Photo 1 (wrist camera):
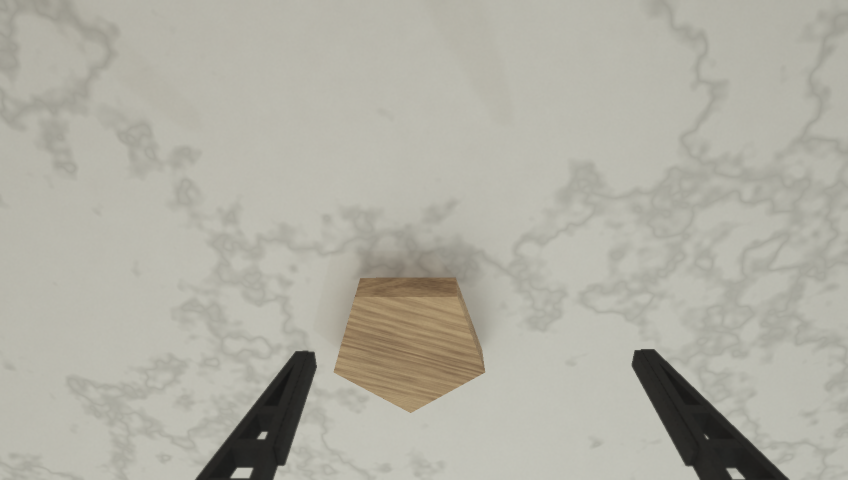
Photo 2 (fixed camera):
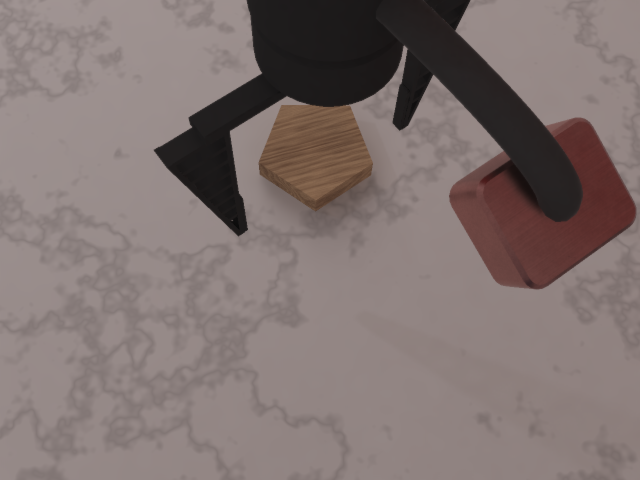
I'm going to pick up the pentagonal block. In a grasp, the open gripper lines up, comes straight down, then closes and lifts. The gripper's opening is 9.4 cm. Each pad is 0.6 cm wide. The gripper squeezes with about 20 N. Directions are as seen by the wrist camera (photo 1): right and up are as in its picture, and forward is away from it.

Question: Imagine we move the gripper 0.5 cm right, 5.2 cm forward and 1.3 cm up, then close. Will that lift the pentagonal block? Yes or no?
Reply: No

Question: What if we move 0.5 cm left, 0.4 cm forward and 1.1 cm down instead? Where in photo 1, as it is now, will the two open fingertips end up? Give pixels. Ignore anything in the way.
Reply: (304, 390) and (611, 389)

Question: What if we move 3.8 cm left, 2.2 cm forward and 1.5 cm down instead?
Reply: (220, 386) and (492, 385)

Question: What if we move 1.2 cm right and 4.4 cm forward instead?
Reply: (372, 330) and (613, 329)

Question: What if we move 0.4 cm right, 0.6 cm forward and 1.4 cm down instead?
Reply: (334, 398) and (638, 398)
